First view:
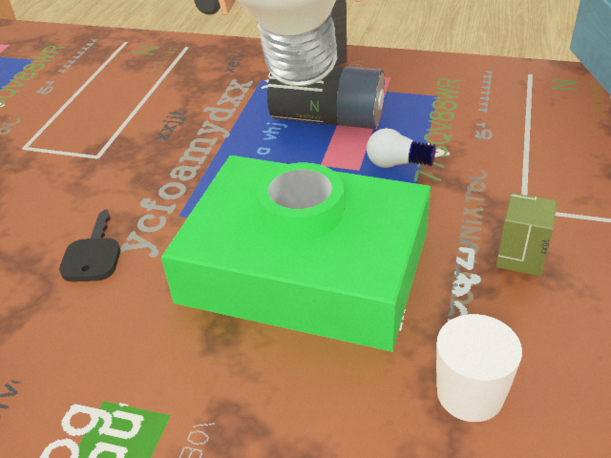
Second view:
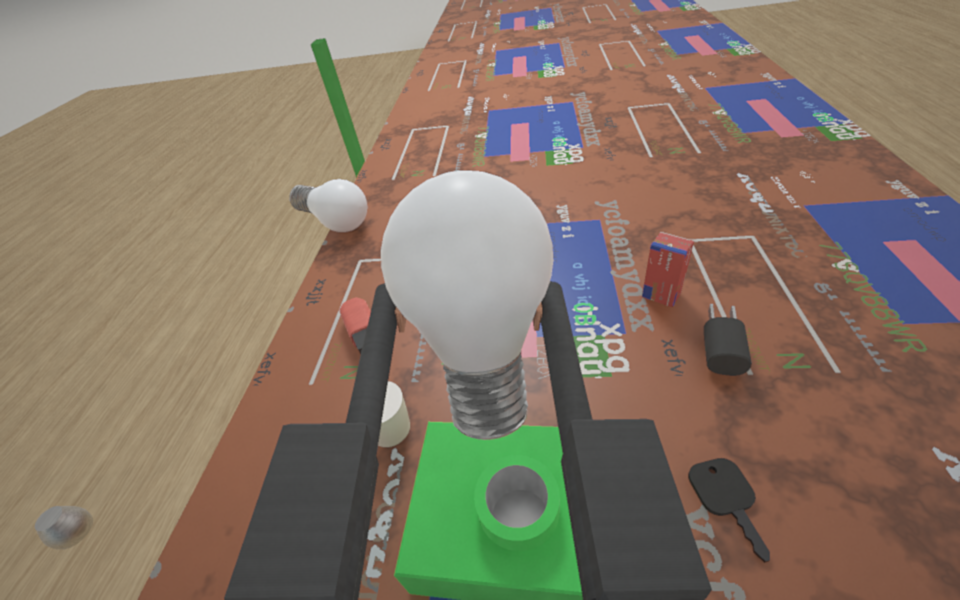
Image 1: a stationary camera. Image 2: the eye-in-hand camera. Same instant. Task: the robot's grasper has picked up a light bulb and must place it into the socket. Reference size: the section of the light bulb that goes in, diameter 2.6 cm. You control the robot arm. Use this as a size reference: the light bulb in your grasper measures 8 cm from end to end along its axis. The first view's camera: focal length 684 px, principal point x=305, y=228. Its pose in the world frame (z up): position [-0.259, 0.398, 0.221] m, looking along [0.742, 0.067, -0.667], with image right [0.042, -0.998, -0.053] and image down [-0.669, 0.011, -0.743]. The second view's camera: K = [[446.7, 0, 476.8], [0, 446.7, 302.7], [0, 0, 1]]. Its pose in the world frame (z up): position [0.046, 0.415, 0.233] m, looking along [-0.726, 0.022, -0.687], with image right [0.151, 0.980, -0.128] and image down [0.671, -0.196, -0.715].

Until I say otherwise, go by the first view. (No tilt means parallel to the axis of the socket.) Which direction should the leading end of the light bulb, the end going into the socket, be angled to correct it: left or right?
left
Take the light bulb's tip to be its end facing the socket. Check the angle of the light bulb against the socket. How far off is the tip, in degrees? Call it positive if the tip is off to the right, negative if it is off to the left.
+4°
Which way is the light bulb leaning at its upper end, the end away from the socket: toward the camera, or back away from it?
Toward the camera
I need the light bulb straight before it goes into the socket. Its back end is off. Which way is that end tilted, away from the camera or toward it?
Toward the camera.
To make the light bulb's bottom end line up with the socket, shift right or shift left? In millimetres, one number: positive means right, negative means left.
-4.1
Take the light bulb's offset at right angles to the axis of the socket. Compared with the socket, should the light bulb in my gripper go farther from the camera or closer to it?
It should go farther from the camera.
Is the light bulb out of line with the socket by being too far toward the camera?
Yes
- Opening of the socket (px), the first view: x=299, y=188
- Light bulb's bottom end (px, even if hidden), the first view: x=301, y=60
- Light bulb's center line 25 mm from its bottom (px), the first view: x=293, y=7
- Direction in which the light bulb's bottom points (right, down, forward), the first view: [0.11, 0.47, 0.88]
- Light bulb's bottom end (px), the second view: x=490, y=415
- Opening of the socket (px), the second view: x=516, y=494
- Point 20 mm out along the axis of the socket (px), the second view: x=513, y=473
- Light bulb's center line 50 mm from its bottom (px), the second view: x=470, y=278
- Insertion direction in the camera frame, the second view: [0.13, 0.72, 0.69]
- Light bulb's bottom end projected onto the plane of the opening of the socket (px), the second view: x=505, y=492
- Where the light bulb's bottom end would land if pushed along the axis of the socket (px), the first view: x=309, y=191
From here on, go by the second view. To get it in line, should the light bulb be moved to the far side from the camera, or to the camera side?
To the camera side, 2.0 mm.
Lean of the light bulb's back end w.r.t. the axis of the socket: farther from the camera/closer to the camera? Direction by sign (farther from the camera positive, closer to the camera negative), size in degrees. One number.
20
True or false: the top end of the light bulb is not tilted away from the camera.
False
